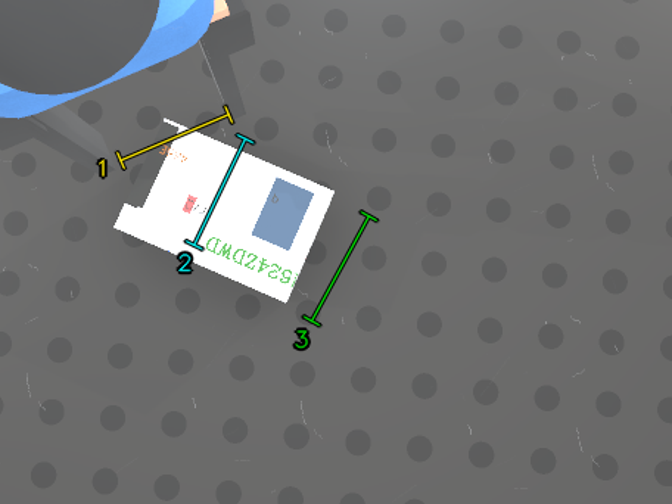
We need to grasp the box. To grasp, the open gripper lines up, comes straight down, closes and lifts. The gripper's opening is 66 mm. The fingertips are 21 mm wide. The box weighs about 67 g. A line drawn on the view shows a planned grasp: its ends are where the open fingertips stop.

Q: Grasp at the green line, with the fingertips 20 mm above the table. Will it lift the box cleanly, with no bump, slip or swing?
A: No
